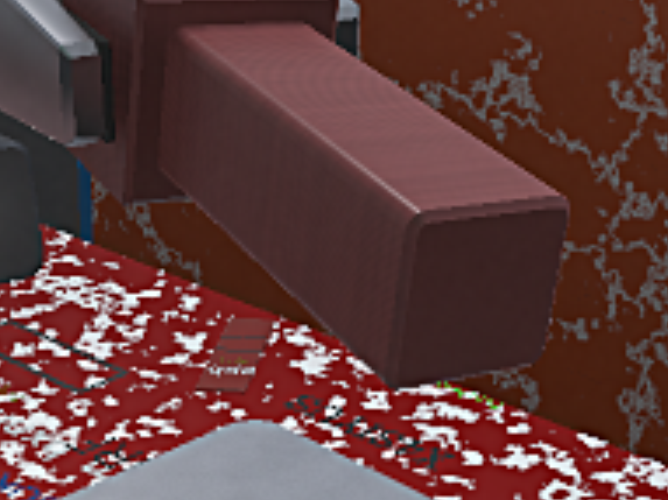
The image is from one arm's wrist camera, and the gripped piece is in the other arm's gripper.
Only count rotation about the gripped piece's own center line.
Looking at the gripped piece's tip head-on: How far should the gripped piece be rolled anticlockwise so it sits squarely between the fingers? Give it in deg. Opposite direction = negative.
6
